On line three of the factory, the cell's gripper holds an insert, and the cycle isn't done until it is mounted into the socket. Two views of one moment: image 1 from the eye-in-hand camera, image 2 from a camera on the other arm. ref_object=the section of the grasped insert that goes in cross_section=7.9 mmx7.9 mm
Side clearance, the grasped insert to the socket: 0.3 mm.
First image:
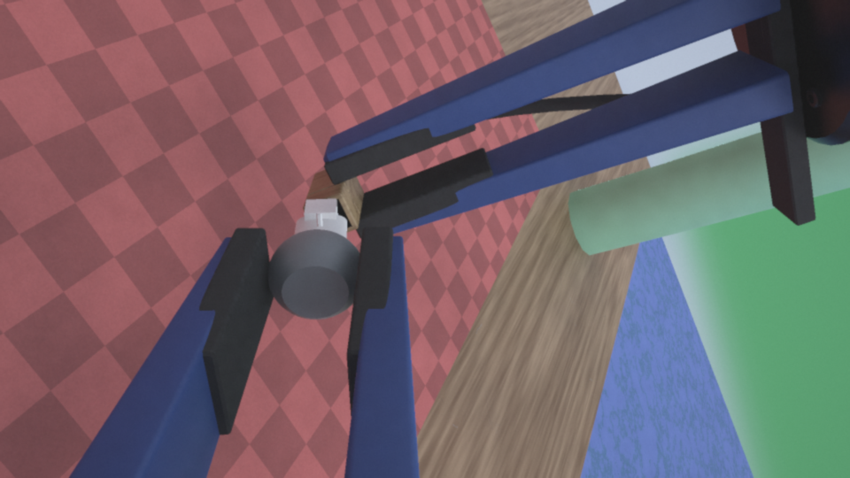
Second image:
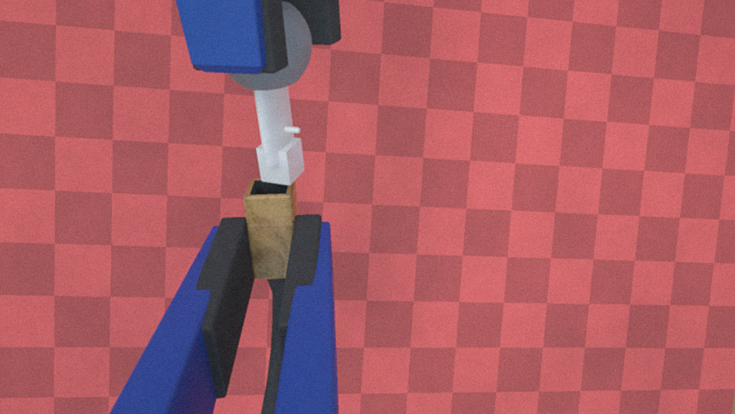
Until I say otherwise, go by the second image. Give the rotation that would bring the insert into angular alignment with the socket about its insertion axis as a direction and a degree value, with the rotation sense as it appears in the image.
anticlockwise 22 deg
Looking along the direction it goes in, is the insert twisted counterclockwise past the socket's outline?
No.
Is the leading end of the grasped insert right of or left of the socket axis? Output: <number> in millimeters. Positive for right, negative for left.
3.5
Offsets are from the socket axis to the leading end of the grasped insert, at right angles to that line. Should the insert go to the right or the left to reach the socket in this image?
The left
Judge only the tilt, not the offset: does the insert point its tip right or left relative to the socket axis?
Right
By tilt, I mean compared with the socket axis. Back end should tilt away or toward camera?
away
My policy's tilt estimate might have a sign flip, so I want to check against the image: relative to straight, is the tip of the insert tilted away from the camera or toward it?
The tip is tilted away from the camera.
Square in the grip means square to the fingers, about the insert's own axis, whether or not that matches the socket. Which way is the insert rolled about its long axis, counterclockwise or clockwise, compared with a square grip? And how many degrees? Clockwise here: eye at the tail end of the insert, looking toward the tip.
0 deg
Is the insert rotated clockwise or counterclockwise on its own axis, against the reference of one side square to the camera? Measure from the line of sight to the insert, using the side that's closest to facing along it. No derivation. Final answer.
Clockwise
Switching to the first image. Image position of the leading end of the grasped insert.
[322, 212]
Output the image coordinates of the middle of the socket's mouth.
[330, 218]
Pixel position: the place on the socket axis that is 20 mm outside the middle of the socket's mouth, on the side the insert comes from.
[321, 254]
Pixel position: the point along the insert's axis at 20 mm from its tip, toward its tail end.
[319, 247]
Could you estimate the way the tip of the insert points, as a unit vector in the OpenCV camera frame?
[-0.10, -0.46, 0.88]
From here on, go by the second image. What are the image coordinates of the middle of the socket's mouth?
[270, 186]
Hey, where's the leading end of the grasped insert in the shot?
[283, 176]
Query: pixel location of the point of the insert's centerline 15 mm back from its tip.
[275, 119]
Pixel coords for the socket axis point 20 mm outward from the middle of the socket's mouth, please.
[261, 108]
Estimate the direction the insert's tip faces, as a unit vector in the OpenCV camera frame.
[0.04, 0.85, 0.53]
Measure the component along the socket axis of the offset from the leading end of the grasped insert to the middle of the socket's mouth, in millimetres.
2.6
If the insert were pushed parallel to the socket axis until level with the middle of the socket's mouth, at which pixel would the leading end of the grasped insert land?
[284, 185]
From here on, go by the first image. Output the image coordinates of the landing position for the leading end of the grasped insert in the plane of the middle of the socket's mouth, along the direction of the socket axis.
[323, 207]
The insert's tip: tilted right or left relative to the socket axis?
Left
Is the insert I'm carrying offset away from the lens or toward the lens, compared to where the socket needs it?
It's offset toward the lens.
